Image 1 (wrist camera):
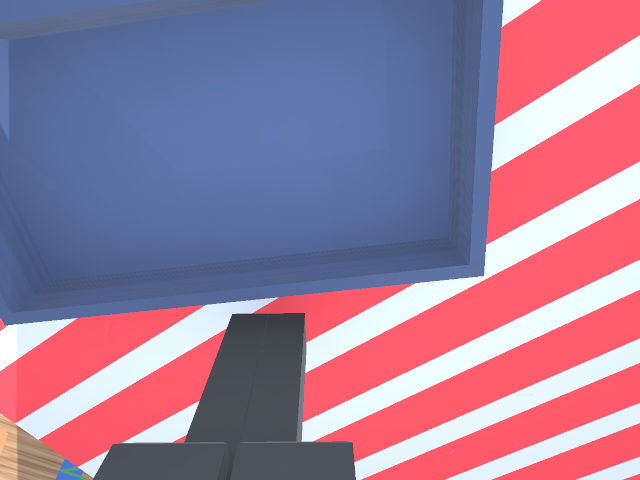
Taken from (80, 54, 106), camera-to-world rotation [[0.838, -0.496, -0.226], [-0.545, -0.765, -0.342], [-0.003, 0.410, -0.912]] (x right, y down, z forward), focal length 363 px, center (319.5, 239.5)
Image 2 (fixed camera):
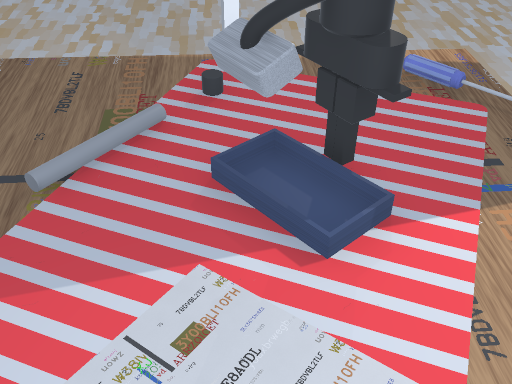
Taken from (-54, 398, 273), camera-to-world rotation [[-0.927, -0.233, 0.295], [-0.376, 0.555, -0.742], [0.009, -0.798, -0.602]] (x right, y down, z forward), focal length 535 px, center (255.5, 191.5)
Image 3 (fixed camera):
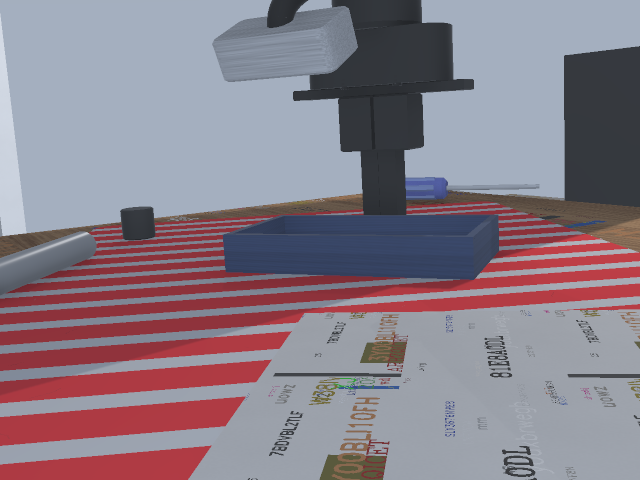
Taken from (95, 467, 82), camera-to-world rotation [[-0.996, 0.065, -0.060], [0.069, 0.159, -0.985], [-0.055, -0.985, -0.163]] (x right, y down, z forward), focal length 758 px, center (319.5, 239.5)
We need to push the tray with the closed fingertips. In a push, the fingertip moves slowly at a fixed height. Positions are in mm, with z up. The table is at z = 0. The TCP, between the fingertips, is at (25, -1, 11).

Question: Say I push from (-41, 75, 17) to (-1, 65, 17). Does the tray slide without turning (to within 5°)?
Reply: Yes.
